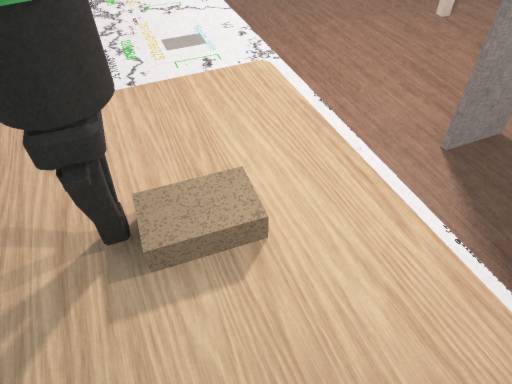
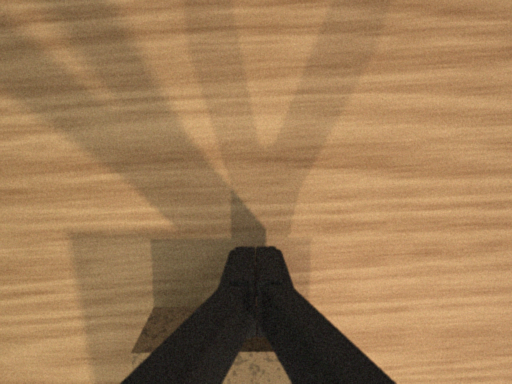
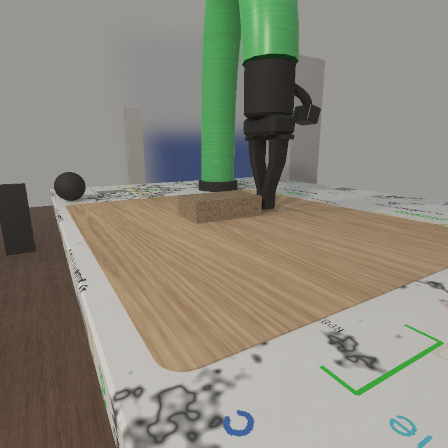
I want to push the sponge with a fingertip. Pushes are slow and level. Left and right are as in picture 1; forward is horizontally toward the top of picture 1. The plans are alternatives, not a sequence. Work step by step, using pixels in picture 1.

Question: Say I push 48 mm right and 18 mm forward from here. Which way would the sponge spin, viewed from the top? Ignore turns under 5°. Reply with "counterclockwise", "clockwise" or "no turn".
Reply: Center of mass: (200, 215)
Path: (116, 233) to (176, 216)
Looking along the push, its line passes 13 mm left of the center of mass.
Pushing on the left turns it clockwise.
Answer: clockwise

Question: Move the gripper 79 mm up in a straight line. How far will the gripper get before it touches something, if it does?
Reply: Path of the gripper's tip: (116, 233) to (85, 161)
Height above the table: 6 mm to 85 mm
Nothing is in the way.
Answer: All the way

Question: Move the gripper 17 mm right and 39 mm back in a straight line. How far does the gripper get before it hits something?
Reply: Path of the gripper's tip: (116, 233) to (125, 273)
Height above the table: 6 mm to 6 mm
Nothing is in the way.
Answer: All the way

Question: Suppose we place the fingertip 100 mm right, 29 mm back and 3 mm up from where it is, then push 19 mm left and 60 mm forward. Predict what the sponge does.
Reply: Center of mass: (200, 215)
Path: (233, 259) to (215, 203)
Looking along the push, its line passes 16 mm right of the center of mass.
Pushing on the right turns it counterclockwise.
Answer: It slides, and turns counterclockwise by about 35° (seen from above).

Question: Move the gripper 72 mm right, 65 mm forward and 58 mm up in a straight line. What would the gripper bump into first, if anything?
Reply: Path of the gripper's tip: (116, 233) to (201, 130)
Height above the table: 6 mm to 63 mm
After 13 mm, a finger hits the sponge at (137, 211).
Answer: The sponge

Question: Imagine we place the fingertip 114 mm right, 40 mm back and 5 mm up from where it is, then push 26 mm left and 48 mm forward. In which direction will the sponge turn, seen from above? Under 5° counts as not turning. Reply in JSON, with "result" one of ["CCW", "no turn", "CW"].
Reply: Center of mass: (200, 215)
Path: (250, 269) to (220, 221)
Looking along the push, its line passes 13 mm right of the center of mass.
Pushing on the right turns it counterclockwise.
Answer: {"result": "CCW"}

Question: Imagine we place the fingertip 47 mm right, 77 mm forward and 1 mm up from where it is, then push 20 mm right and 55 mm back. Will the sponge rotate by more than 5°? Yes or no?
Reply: Center of mass: (200, 215)
Path: (184, 171) to (199, 212)
Looking along the push, its line passes 1 mm left of the center of mass.
That leaves almost no lever to turn it.
Answer: No

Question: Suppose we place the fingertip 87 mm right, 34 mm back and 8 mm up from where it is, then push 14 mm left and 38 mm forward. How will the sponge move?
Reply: Center of mass: (200, 215)
Path: (215, 260) to (202, 222)
The line of the push goes through the center of mass.
That leaves almost no lever to turn it.
Answer: It slides along with almost no turn.
